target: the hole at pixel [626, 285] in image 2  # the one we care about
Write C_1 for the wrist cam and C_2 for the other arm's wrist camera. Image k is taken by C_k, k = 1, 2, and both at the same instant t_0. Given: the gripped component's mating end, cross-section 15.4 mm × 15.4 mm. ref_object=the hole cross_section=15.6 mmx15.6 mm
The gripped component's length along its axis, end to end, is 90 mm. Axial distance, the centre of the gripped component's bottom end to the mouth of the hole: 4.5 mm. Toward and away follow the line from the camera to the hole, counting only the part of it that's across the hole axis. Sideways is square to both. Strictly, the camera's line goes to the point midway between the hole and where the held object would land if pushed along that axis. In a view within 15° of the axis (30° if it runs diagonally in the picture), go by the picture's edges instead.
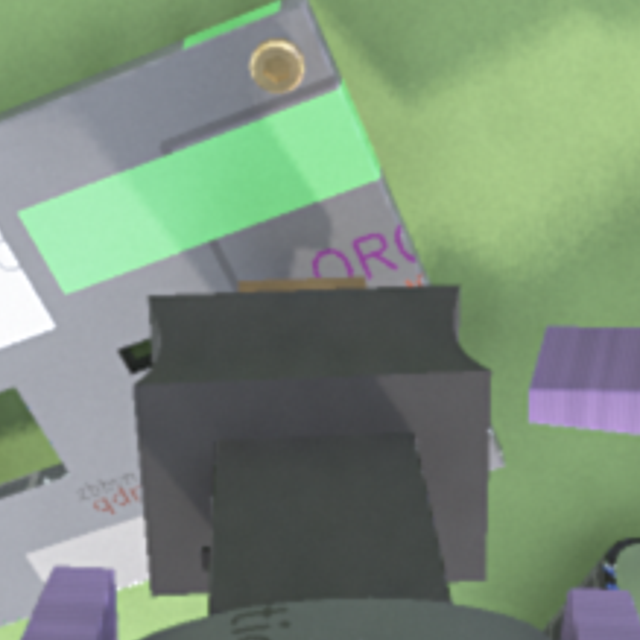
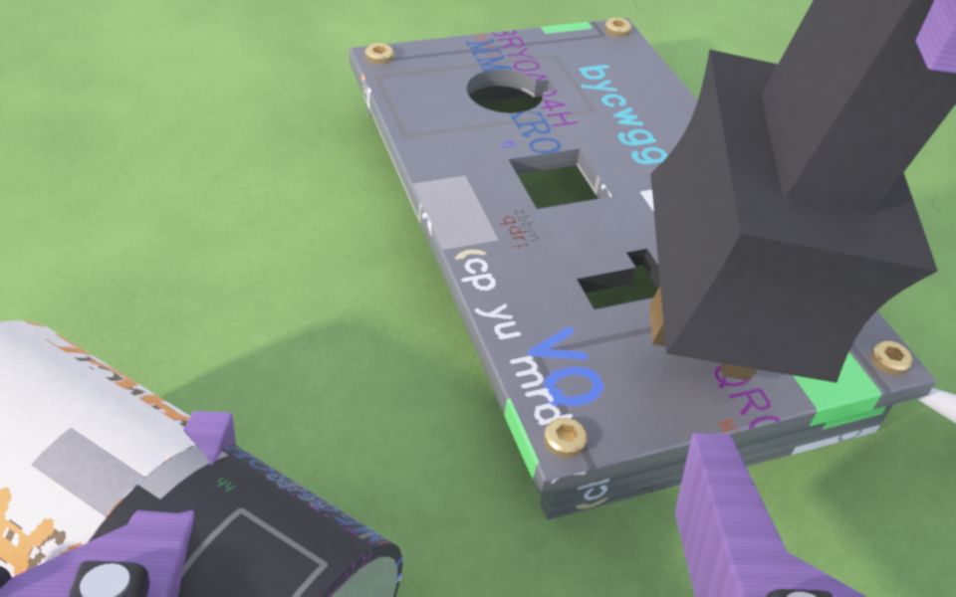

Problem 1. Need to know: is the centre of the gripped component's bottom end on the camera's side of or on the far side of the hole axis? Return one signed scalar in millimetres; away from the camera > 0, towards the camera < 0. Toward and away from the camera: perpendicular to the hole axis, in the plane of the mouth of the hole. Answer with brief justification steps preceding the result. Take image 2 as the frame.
Image 2: tip at (695, 334), hole at (626, 285)
Image 1: tip at (303, 334), hole at (197, 378)
Let g be the gap along the axis, d the offset away from image 2's camera, and s the offset to the right in image 2
s ≈ 13.1 mm
In image 2 it looks -4.6 mm out along the axis: 0.73 g + 0.68 d - 0.04 s = -4.6
In image 1 it looks 11.8 mm across the axis (right is positive): -1.0 d + 0.07 s = 11.8
Solving: g = 4.6 mm, d = -10.9 mm
Answer: -10.9
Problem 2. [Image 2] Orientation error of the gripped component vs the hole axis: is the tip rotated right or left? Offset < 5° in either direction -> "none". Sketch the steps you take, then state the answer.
Tip at (695, 334)
50 mm back along its center line: (858, 82)
If it were straight, that would be at (799, 54)
The difference has a component of 64.4 px right
At about 8.81 px/mm, that's 64.4 / 8.81 = 7.3 mm
Its rear end leans asin(7.3 / 50) = 8° that way, so its tip points left
Answer: left
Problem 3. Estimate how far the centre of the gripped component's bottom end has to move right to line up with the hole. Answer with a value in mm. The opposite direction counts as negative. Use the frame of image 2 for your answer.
-13.1
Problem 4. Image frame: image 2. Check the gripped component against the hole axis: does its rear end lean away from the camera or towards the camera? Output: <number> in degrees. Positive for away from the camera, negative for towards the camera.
-2
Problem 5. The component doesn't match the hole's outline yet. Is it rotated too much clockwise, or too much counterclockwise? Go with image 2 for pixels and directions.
It's rotated too much clockwise.
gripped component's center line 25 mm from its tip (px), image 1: (310, 424)
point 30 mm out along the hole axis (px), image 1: (169, 519)
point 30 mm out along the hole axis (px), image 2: (665, 143)
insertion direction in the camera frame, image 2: [-0.08, 0.70, 0.71]
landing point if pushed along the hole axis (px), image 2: (689, 353)
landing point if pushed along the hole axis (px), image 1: (304, 316)
